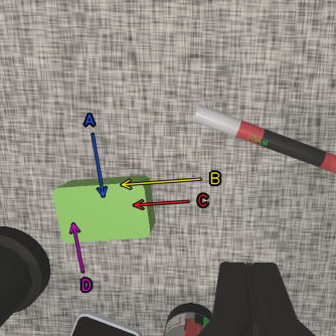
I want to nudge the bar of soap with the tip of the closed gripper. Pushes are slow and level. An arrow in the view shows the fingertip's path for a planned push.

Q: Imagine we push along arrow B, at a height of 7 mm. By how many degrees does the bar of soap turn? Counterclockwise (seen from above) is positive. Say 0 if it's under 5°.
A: 13
